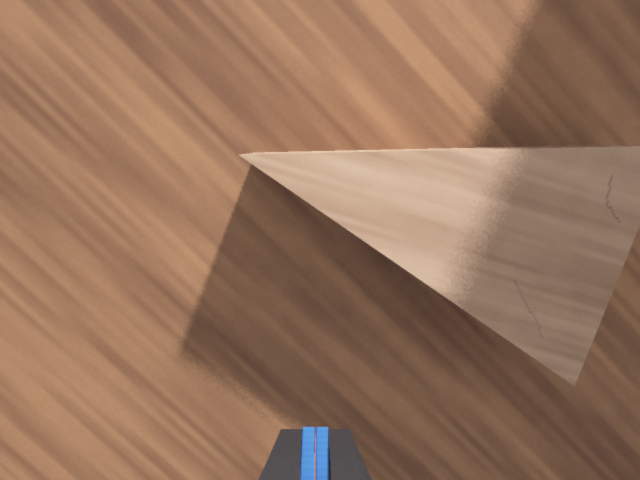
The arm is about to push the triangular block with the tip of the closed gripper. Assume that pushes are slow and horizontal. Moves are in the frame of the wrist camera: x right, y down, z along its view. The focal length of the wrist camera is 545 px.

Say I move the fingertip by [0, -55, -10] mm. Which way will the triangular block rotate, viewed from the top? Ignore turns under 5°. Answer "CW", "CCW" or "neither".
CW

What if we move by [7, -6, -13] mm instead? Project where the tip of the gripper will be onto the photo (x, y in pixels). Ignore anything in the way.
[360, 436]

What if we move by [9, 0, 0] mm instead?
[366, 445]
